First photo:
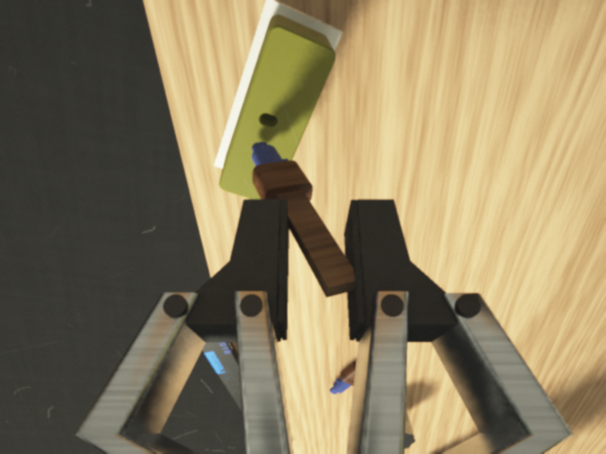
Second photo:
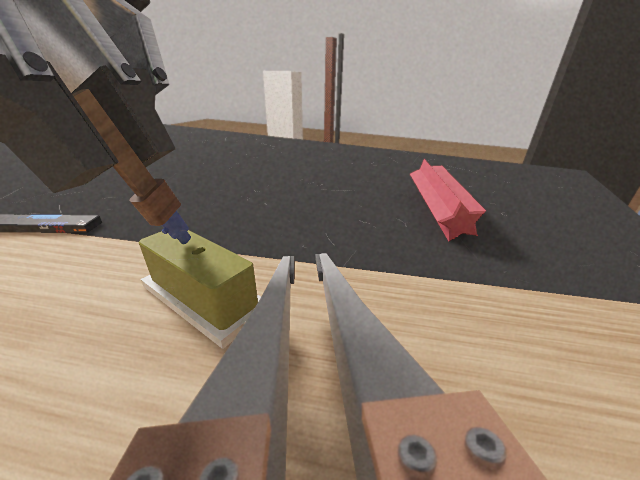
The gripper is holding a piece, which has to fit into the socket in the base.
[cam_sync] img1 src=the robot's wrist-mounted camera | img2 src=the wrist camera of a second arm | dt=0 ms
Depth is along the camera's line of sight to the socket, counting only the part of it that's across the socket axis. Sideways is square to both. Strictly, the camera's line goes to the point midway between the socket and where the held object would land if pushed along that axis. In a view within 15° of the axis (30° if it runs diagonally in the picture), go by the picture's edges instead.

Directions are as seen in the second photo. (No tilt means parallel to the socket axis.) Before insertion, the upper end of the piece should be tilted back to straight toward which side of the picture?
Right

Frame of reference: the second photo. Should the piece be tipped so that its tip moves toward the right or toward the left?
Its tip should move toward the left.

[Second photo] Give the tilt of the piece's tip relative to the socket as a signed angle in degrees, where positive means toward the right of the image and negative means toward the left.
+17°

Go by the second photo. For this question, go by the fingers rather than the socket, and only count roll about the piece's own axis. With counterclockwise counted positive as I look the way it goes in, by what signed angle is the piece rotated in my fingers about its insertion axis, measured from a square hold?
-5°

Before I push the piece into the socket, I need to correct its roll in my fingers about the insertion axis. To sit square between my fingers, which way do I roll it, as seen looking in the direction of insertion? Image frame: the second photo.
Counterclockwise

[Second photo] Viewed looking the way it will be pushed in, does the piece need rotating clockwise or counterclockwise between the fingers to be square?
counterclockwise

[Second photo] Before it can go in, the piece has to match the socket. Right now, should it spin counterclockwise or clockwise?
clockwise

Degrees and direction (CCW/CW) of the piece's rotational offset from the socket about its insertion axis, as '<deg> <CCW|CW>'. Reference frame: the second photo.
19 CCW

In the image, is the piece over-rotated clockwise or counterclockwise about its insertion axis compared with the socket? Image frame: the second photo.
counterclockwise

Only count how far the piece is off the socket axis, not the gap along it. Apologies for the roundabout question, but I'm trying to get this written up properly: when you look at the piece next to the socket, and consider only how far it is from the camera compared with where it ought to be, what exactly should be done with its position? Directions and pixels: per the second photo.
Move it closer to the camera

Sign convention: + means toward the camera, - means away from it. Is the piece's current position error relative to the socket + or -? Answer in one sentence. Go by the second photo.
The error is -.

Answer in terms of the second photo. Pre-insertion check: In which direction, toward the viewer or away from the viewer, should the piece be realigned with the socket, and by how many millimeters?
Toward the viewer, 7.6 mm

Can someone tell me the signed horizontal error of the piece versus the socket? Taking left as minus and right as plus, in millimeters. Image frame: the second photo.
-3.7 mm

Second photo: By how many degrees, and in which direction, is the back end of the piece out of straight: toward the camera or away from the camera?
9°, toward the camera

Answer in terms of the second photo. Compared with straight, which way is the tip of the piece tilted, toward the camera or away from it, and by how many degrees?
Away from the camera, 9°
